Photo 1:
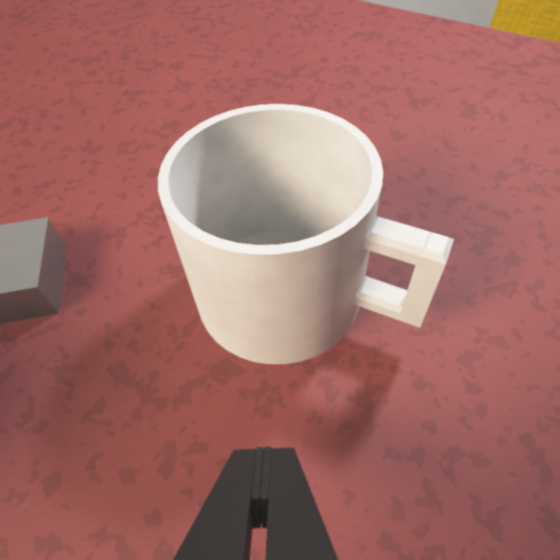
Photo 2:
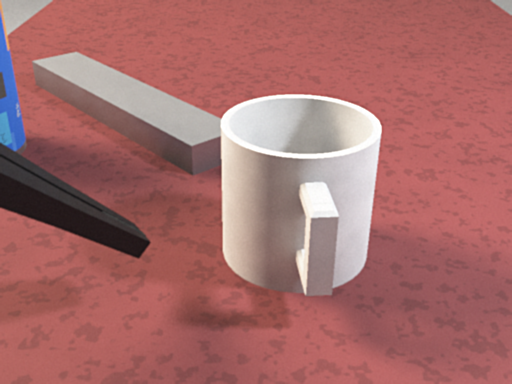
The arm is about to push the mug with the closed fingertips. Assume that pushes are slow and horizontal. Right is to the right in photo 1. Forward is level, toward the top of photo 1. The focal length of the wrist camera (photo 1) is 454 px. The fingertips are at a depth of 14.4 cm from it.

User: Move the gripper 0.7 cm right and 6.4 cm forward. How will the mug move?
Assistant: It slides along with almost no turn.
